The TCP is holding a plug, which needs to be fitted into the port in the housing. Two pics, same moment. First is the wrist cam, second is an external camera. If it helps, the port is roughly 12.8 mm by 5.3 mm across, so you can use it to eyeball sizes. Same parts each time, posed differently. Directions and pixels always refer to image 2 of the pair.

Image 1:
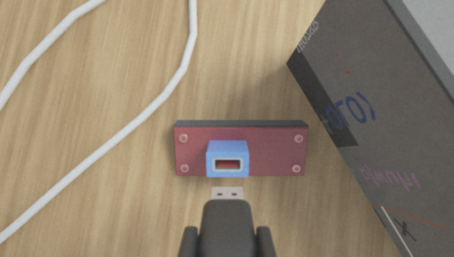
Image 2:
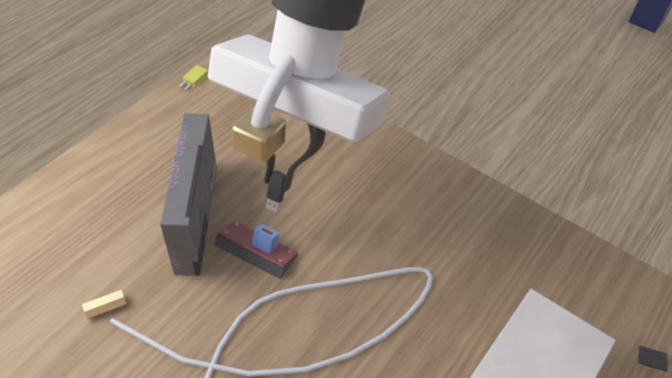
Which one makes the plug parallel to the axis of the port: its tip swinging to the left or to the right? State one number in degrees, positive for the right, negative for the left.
0
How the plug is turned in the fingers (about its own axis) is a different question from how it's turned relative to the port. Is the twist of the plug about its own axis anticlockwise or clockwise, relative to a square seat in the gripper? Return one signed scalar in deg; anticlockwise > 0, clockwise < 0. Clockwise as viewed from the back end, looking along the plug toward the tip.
0
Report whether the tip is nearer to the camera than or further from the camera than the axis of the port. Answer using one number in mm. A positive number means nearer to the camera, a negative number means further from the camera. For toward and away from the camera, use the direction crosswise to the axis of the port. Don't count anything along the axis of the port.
0.0
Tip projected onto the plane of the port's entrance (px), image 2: [267, 231]
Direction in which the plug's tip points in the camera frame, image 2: [-0.22, 0.84, 0.50]

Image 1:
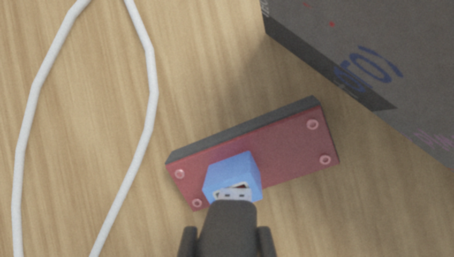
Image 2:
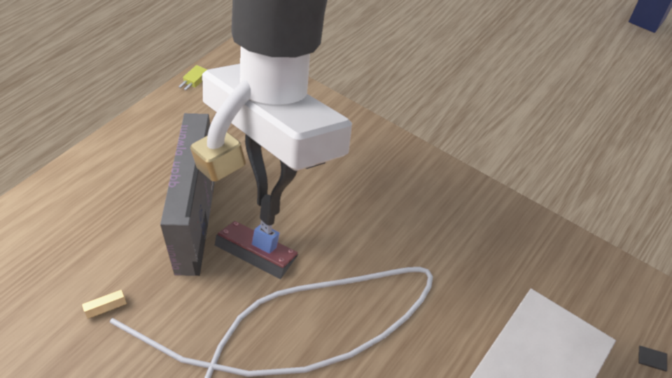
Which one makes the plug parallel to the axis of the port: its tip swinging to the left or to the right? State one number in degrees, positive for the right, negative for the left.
-4
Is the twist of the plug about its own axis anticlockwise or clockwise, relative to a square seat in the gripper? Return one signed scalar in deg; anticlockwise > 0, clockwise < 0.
3
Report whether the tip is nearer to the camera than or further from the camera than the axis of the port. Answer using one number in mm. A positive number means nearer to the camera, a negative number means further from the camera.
-0.6
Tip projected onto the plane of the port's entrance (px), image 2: [265, 230]
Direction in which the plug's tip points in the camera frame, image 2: [-0.15, 0.78, 0.61]

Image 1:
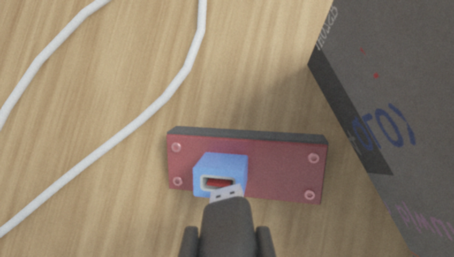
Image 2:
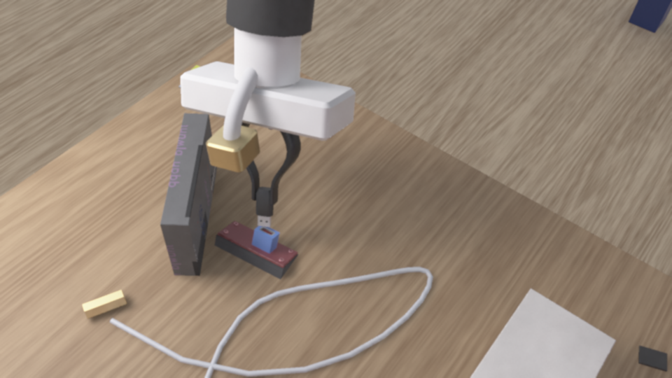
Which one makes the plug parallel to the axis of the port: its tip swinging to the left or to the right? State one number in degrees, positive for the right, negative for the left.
-9
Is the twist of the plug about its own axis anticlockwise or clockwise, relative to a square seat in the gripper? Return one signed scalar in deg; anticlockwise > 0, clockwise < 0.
17
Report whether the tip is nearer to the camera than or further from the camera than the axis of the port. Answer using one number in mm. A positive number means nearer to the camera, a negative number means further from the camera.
-2.7
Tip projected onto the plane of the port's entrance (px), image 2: [263, 228]
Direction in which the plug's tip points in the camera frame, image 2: [-0.06, 0.90, 0.43]

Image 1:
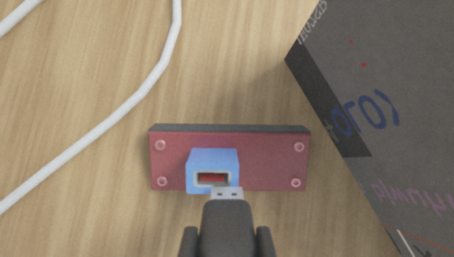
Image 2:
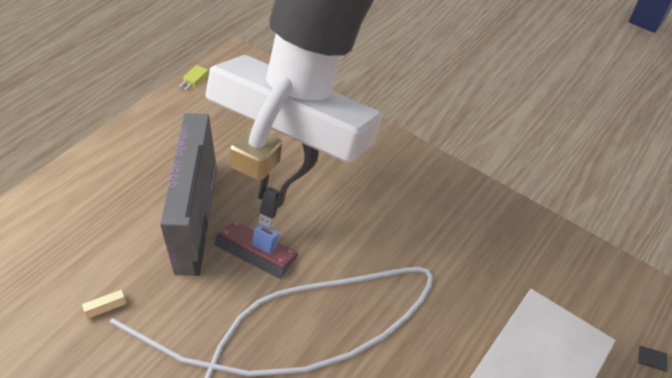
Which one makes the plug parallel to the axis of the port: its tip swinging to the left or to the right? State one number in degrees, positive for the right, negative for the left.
2
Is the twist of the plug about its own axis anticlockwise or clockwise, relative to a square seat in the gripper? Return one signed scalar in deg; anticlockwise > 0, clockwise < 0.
0
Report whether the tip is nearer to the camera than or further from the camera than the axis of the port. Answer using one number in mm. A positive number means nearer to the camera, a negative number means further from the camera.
-6.3
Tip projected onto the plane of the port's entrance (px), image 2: [264, 226]
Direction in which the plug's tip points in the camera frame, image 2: [-0.25, 0.84, 0.48]

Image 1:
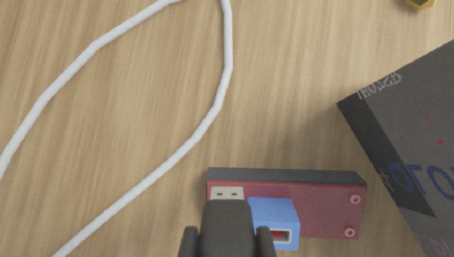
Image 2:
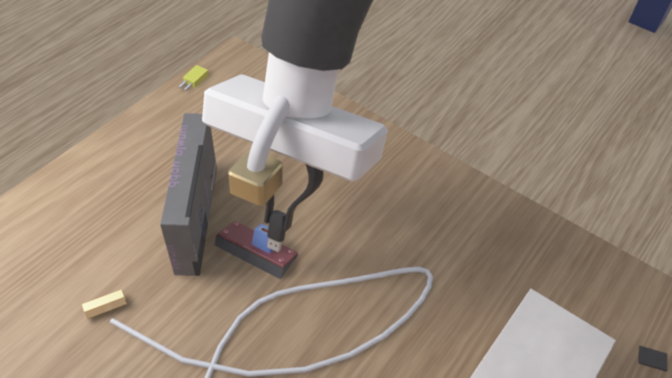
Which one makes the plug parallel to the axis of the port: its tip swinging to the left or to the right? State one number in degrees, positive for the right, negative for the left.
-3
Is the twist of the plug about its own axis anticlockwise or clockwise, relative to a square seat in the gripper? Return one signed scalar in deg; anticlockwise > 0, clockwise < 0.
0
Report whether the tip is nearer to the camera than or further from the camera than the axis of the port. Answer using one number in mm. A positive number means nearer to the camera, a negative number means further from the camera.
25.9
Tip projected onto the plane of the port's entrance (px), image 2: [273, 249]
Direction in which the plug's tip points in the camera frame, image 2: [-0.17, 0.86, 0.49]
